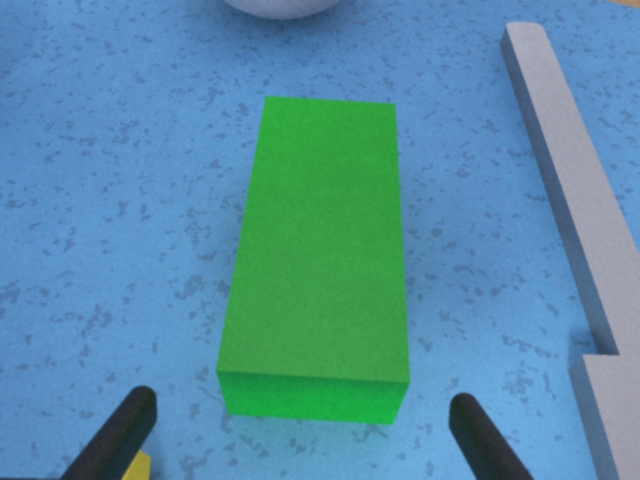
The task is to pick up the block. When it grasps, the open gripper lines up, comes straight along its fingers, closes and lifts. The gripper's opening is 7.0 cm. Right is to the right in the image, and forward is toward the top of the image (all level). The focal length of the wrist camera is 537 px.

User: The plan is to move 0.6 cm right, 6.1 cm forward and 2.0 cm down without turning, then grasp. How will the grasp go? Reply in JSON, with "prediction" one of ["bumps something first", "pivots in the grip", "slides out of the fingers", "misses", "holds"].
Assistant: {"prediction": "holds"}

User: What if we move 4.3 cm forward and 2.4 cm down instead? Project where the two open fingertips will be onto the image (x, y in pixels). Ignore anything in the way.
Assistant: (198, 302) and (412, 307)

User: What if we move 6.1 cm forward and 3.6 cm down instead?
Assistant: (209, 277) and (401, 282)

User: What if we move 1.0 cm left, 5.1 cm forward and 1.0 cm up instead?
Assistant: (149, 218) and (394, 225)
